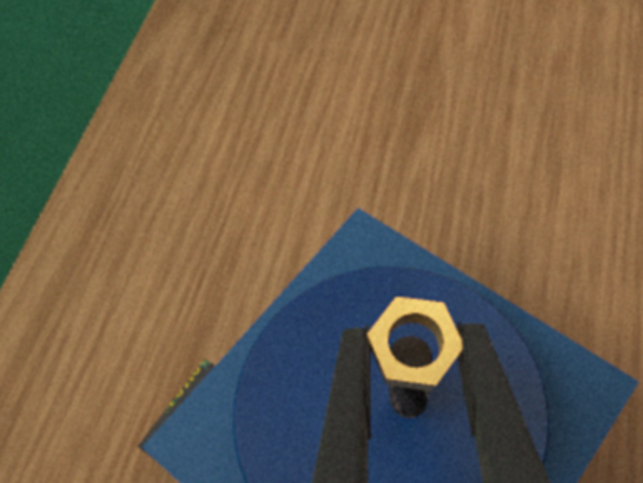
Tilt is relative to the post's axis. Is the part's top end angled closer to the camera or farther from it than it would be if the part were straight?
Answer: It's angled closer to the camera.

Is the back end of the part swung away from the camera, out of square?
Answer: No

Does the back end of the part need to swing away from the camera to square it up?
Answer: Yes

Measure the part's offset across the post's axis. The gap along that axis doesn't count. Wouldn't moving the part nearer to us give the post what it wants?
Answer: No

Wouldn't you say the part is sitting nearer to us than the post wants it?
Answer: Yes
